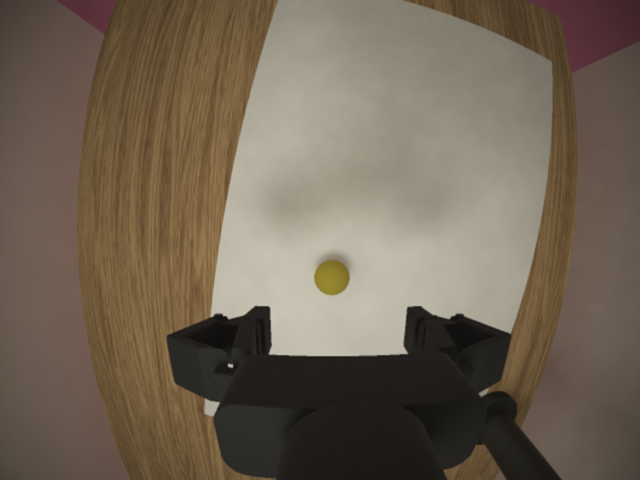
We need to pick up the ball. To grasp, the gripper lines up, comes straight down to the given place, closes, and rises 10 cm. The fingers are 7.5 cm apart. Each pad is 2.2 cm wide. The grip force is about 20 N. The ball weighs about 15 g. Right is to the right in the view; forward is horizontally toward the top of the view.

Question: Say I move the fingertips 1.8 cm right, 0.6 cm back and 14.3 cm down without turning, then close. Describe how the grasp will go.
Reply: It's held firmly, and lifts cleanly.

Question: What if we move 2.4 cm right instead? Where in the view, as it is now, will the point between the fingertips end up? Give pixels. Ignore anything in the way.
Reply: (381, 327)

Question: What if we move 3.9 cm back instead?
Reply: (337, 386)

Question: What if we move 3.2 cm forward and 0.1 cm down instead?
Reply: (339, 272)

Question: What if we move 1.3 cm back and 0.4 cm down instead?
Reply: (338, 346)

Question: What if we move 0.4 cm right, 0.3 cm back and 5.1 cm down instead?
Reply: (340, 304)

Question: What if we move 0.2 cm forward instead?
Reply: (338, 325)

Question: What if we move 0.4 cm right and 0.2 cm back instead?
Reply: (345, 332)

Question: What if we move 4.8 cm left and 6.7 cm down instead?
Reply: (271, 293)
